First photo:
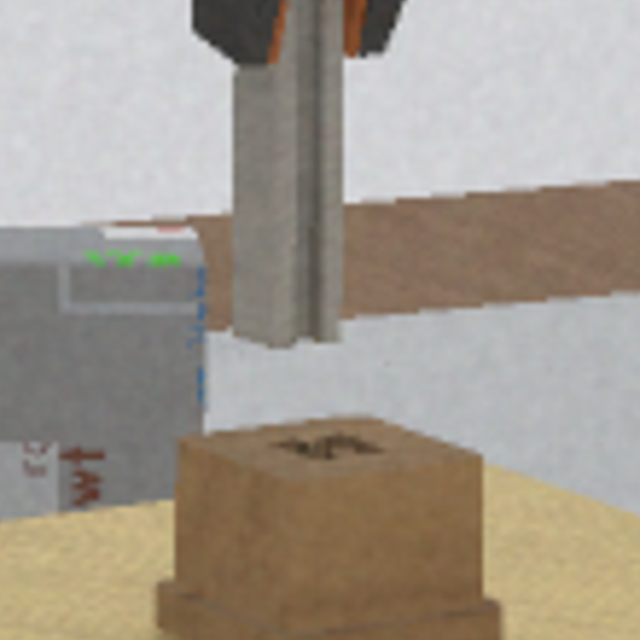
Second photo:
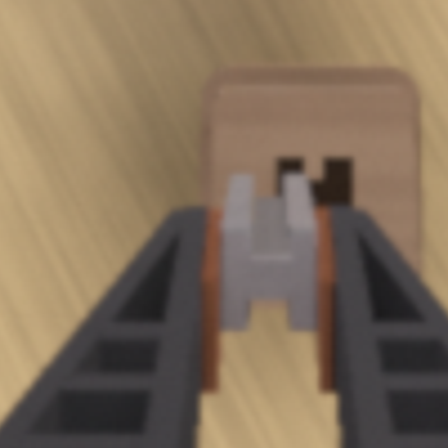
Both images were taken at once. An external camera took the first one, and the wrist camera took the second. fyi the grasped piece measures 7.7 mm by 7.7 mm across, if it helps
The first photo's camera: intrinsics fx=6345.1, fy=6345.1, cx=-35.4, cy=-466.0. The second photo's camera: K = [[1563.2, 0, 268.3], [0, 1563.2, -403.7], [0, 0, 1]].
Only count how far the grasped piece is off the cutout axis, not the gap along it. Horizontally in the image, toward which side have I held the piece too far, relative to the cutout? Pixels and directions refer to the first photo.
The left.
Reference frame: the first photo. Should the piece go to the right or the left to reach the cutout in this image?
The right
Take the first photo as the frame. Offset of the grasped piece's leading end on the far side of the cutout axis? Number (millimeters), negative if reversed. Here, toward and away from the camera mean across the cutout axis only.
-2.8
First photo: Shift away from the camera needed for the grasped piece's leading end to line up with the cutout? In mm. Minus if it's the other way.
+2.8
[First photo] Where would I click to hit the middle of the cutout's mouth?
[329, 447]
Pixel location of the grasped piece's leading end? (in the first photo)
[286, 339]
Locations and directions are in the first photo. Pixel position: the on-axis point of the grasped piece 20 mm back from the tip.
[288, 135]
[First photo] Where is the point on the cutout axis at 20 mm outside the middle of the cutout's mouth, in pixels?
[330, 244]
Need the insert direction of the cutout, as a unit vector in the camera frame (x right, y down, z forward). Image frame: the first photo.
[0.00, 1.00, 0.08]
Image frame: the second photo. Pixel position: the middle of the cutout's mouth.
[314, 198]
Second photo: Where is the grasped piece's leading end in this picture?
[268, 213]
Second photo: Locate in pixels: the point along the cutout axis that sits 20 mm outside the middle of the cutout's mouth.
[320, 223]
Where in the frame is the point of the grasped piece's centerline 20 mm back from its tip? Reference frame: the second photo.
[268, 242]
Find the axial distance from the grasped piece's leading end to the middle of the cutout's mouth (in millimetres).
11.2
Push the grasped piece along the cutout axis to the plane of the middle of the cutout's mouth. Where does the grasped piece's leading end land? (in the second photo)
[268, 199]
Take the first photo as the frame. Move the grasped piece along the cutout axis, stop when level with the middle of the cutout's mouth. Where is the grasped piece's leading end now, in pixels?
[285, 452]
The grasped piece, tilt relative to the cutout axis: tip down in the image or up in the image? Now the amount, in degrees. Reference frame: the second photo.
0 deg
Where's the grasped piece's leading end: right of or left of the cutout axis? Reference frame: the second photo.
left
